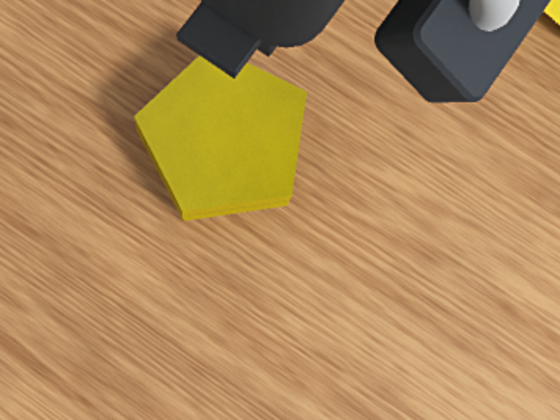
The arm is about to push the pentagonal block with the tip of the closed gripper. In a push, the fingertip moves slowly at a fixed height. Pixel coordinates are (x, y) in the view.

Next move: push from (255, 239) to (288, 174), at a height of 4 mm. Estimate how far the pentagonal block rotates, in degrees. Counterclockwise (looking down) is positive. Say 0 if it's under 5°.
27
